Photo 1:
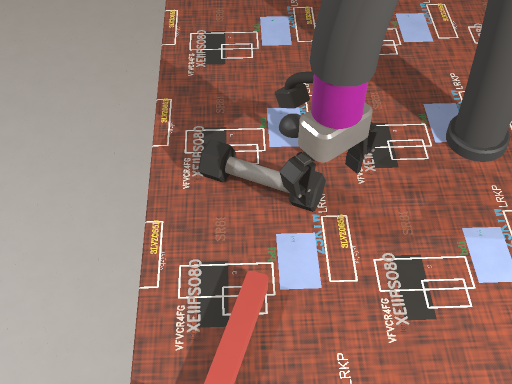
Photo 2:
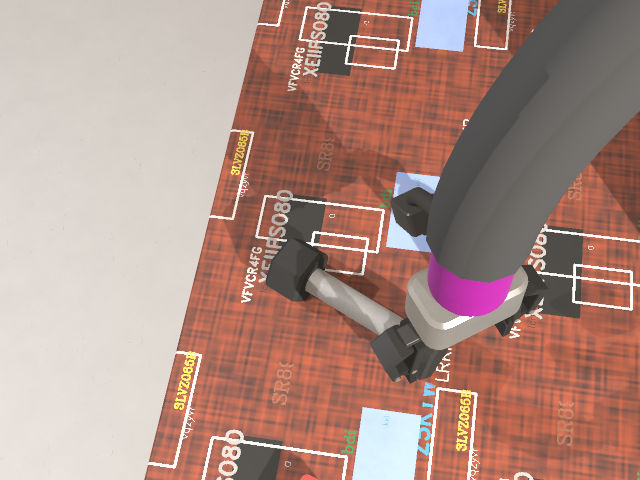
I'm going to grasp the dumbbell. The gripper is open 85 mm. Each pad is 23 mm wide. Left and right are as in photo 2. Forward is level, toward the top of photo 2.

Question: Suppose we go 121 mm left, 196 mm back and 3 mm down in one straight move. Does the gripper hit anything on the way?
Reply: No
